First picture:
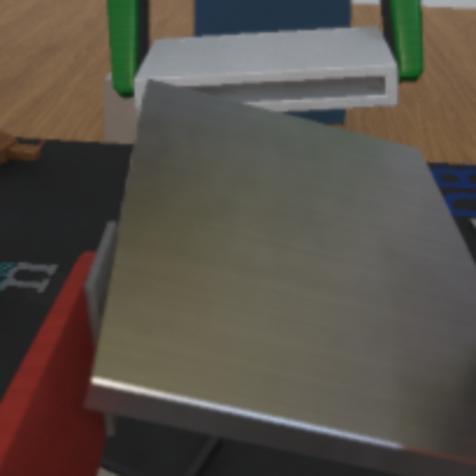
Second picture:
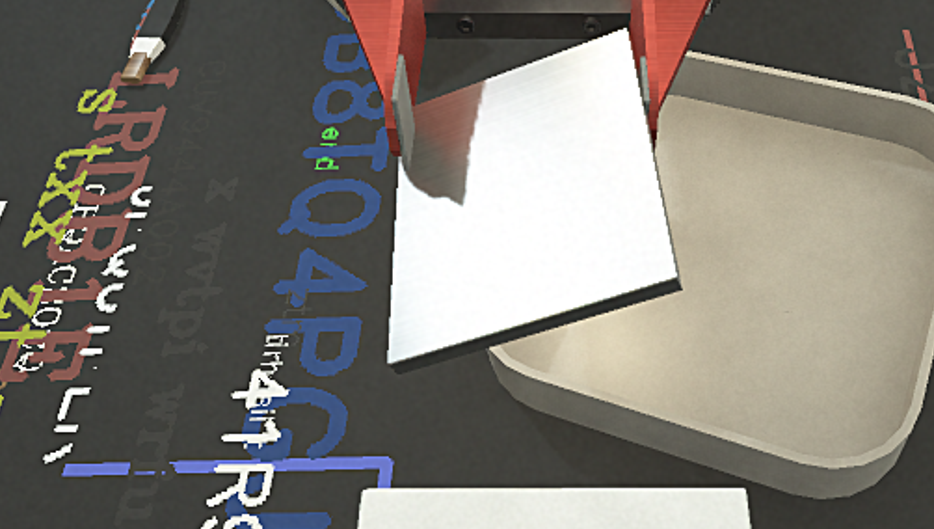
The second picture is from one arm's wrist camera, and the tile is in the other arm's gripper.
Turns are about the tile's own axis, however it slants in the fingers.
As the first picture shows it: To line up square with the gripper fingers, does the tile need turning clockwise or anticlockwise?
anticlockwise
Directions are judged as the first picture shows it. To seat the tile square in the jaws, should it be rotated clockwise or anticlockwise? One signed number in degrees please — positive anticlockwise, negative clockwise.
21
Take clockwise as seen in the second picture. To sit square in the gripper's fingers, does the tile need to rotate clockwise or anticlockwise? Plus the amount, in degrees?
clockwise, 21°
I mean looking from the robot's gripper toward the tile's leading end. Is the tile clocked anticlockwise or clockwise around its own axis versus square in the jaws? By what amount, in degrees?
clockwise, 21°
